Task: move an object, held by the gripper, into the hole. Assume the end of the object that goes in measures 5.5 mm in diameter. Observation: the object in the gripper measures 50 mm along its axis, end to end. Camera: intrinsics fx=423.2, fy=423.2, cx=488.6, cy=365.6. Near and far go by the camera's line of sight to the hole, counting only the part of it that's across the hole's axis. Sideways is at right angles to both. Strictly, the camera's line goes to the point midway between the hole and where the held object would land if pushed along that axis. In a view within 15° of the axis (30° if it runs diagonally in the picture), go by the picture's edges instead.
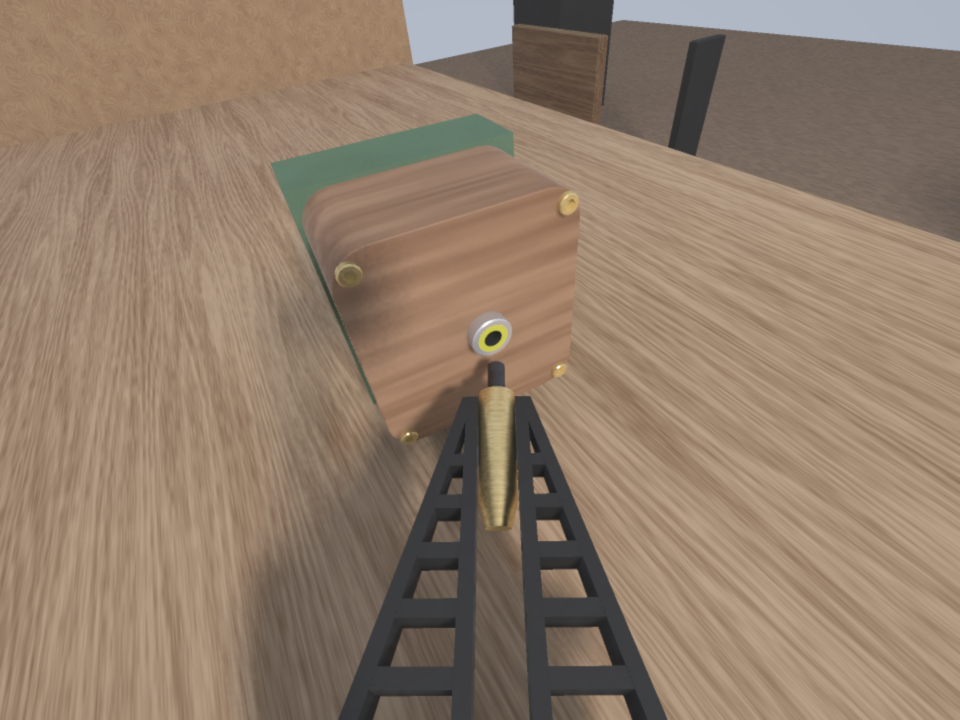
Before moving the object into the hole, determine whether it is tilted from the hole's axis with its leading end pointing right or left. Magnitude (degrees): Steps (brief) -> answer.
Leading end at [496, 363]
30 mm back along its center line: [497, 455]
If it were straight, that would be at [547, 430]
The difference has a component of 55.4 px left
At about 3.61 px/mm, that's 55.4 / 3.61 = 15.3 mm
Its tail end leans asin(15.3 / 30) = 31° that way, so its leading end points right
=> right, 31 deg
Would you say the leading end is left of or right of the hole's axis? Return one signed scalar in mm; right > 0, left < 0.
-4.3
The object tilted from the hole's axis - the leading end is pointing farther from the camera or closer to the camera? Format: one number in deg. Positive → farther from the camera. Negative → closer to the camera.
-2
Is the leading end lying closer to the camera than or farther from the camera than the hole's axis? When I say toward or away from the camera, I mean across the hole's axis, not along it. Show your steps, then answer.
Leading end at [496, 363], hole at [493, 338]
Gap along the axis ≈ 3.9 mm
Pushed straight in, it lands at [490, 356]
Its miss has a component of 12.4 px farther from the camera
Scale that way ≈ 2.11 px/mm
Offset = 12.4 / 2.11 = 5.9 mm
=> farther
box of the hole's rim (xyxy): [484, 330, 501, 346]
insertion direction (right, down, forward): [-0.46, -0.61, 0.65]
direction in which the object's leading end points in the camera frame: [-0.01, -0.86, 0.52]
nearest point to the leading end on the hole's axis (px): [499, 345]
